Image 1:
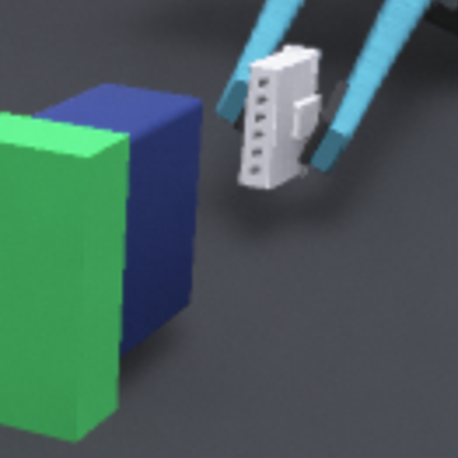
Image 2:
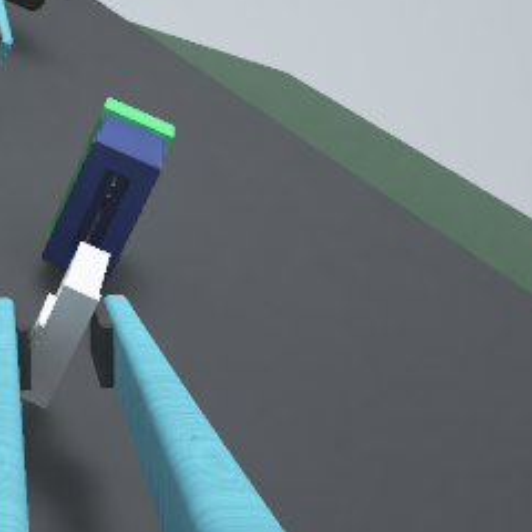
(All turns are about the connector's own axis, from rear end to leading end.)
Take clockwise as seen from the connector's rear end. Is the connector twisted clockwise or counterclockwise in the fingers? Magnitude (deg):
Clockwise, 23°
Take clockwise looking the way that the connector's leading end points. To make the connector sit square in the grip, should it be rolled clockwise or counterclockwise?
Counterclockwise
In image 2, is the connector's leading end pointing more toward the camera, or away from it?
Away
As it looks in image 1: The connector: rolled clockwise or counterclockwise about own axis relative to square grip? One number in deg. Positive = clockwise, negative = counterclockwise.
-23
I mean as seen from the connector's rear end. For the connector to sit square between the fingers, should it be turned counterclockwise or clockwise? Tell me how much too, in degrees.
Counterclockwise, 23°
